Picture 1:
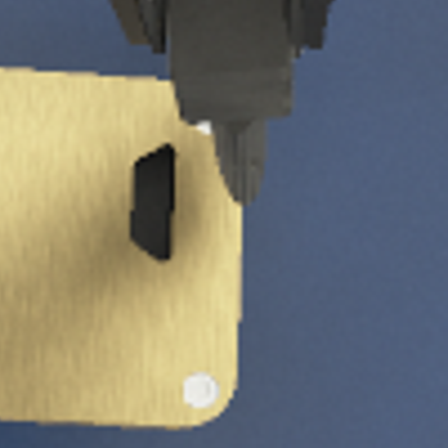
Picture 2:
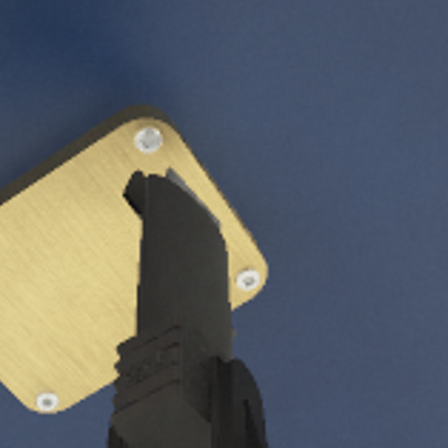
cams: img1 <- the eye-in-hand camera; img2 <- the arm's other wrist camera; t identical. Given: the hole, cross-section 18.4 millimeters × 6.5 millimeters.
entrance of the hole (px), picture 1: [152, 202]
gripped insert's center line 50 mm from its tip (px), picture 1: [228, 20]
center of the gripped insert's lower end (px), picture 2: [187, 200]
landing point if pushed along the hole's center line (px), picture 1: [219, 162]
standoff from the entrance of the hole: 18.5 mm
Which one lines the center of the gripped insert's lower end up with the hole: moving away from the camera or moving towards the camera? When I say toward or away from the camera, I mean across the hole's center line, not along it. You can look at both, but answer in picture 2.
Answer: away
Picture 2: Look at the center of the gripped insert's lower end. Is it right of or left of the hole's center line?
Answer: right
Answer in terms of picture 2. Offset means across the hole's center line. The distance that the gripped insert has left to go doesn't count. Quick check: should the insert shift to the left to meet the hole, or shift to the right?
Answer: It should shift to the left.
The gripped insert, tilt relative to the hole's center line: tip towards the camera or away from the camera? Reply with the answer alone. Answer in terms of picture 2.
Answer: towards
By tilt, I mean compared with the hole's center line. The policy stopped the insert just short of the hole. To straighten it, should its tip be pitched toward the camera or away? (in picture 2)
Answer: Its tip should be pitched away from the camera.
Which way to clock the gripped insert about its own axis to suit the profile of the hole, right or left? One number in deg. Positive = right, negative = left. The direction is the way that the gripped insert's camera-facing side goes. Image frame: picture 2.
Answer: +6
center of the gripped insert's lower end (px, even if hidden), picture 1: [239, 132]
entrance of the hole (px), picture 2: [150, 207]
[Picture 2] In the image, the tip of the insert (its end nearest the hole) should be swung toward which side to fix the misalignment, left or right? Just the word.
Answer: left
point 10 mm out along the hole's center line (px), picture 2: [156, 230]
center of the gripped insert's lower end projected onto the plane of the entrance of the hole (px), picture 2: [172, 159]
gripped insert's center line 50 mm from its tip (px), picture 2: [187, 387]
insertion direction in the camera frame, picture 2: [-0.16, -0.56, 0.81]
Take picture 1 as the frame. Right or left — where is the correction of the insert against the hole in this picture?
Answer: Left
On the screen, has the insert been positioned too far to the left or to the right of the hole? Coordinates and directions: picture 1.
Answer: It has been positioned too far to the right.
